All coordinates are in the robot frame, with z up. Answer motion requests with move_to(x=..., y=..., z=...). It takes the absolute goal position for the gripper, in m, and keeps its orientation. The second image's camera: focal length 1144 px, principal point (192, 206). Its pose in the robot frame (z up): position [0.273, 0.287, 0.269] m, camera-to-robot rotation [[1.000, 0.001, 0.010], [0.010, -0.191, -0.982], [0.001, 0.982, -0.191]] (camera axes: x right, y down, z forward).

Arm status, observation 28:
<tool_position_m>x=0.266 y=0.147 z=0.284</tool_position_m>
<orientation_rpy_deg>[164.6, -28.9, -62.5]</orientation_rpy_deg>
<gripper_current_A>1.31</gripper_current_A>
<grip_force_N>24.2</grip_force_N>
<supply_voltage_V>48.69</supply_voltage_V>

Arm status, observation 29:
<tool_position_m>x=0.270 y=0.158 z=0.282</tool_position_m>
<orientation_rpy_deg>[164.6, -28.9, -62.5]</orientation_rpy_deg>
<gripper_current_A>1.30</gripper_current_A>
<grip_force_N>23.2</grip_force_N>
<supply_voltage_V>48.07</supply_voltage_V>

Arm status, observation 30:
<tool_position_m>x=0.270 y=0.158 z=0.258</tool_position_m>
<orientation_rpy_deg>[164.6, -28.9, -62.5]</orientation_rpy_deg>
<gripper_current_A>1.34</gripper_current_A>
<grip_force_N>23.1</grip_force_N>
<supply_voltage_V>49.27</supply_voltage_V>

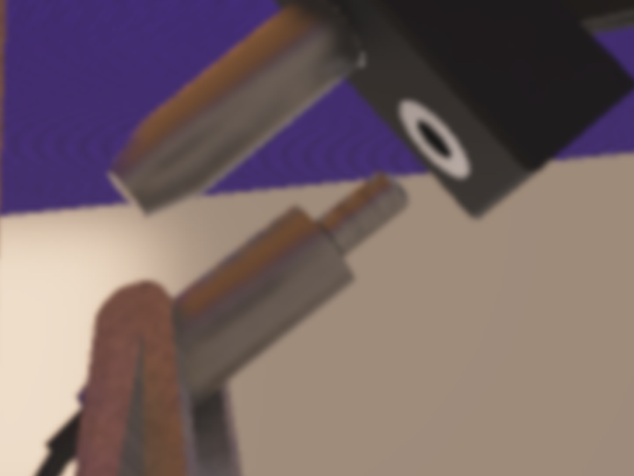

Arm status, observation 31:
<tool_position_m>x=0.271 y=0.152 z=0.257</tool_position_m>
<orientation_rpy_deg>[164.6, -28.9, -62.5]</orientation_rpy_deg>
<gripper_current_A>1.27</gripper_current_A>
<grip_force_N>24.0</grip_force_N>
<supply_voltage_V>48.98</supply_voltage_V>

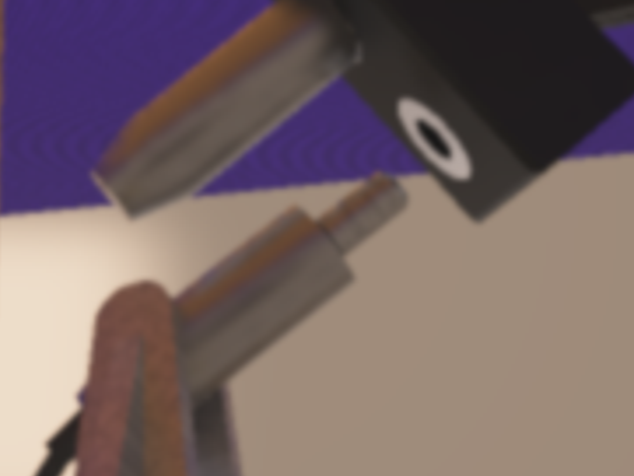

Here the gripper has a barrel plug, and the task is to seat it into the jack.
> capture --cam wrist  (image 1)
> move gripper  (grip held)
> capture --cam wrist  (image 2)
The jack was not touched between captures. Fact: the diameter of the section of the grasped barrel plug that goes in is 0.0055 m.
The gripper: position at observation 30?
x=0.270 y=0.158 z=0.258

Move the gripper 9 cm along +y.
move_to(x=0.271, y=0.242, z=0.257)
